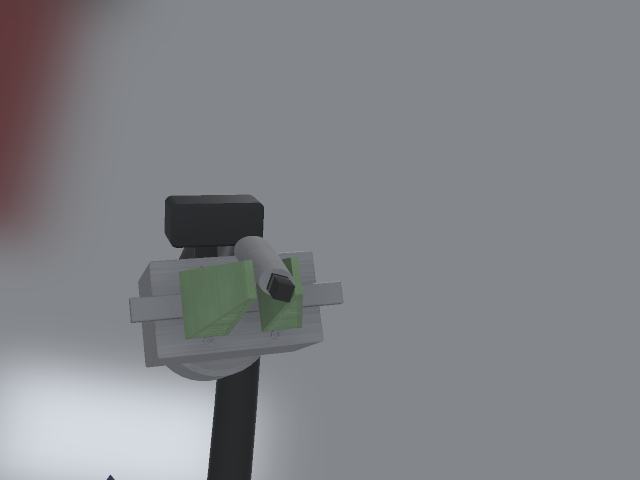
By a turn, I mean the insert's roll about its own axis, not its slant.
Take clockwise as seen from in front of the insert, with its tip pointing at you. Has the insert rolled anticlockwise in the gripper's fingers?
no
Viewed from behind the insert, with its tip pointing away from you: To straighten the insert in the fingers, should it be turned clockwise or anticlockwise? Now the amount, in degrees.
clockwise, 17°
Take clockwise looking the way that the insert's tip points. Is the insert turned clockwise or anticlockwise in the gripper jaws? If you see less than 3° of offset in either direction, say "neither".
anticlockwise
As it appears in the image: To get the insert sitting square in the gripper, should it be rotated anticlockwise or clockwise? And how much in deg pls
anticlockwise, 17°
